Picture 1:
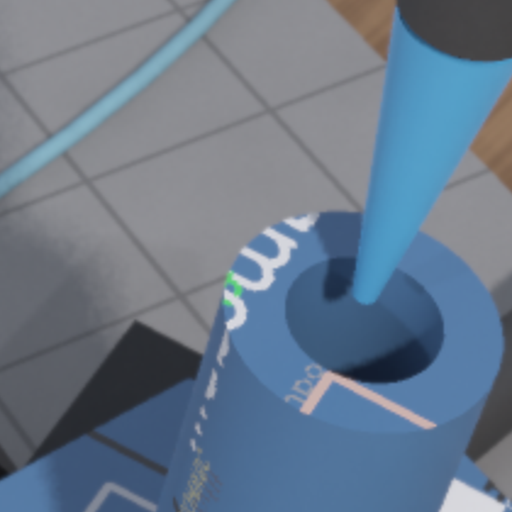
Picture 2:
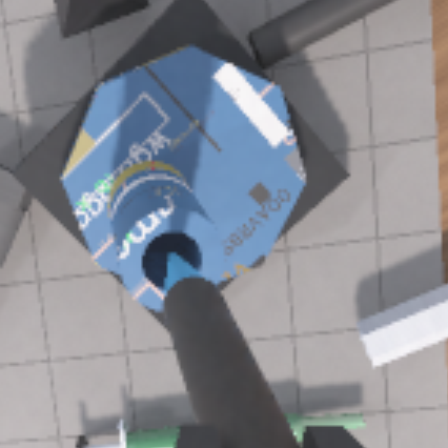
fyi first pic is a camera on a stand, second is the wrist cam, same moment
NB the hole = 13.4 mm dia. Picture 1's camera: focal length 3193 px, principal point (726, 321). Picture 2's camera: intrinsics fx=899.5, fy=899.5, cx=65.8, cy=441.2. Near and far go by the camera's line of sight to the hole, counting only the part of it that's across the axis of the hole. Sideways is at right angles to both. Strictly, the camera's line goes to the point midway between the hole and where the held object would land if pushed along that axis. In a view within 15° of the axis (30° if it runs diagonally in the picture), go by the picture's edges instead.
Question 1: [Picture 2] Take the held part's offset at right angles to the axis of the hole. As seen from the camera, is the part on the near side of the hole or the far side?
near

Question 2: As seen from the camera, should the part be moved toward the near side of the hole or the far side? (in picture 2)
far

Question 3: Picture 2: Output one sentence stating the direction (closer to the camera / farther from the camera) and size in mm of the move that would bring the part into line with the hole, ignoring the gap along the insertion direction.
Move it 1.2 mm farther from the camera.
